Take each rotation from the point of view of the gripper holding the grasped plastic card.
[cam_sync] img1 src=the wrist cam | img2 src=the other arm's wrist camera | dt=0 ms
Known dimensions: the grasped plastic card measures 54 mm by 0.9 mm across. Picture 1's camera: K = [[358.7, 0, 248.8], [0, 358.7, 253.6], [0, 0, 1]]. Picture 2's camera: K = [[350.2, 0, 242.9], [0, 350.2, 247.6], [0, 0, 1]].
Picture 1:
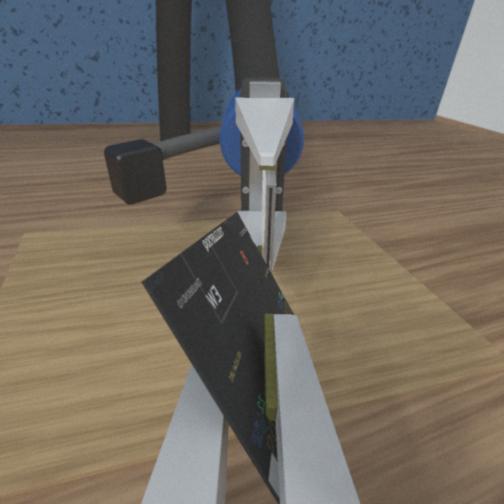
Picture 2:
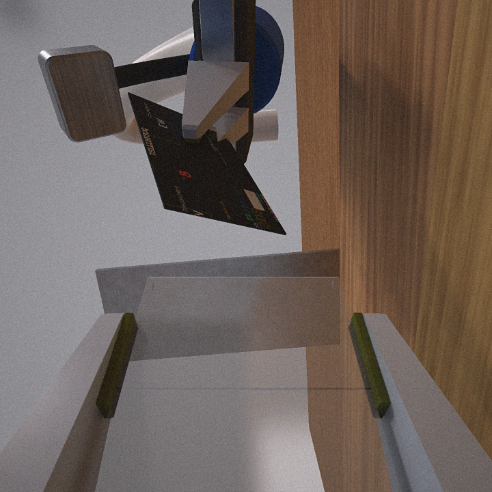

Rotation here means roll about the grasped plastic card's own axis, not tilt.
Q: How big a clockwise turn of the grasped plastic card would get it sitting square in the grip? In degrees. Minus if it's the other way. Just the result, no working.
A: 29.6

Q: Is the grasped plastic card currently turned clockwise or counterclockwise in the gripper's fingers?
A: Counterclockwise
